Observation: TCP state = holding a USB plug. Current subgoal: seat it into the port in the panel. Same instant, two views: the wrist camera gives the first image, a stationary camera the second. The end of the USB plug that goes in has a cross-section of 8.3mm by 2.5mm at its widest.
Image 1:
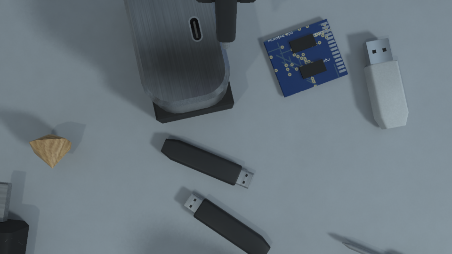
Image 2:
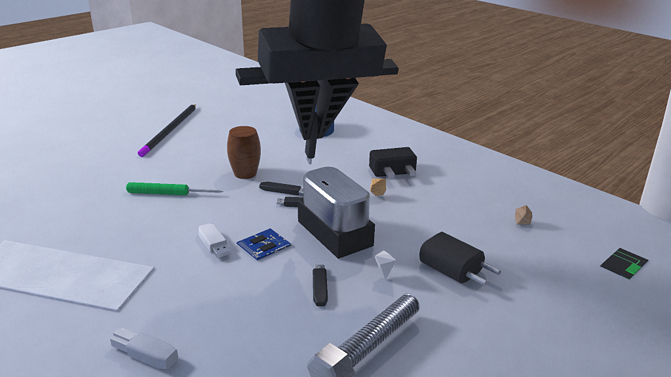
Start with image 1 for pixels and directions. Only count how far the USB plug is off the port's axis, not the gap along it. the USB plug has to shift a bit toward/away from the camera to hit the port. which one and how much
away, 9.2 mm

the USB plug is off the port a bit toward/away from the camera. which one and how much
toward, 9.2 mm

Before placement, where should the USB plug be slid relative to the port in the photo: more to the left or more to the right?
It should be slid more to the left.

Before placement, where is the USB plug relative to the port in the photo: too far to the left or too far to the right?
It's too far to the right.

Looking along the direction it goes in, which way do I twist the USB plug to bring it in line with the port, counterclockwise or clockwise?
Twist it 13° counterclockwise.

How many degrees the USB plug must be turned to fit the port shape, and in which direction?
13° counterclockwise

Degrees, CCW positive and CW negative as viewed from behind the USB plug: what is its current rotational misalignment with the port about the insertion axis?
-13°

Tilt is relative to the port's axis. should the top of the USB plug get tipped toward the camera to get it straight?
yes

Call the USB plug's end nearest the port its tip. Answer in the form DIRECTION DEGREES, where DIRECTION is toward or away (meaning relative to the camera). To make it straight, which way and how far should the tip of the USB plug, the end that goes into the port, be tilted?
away 12
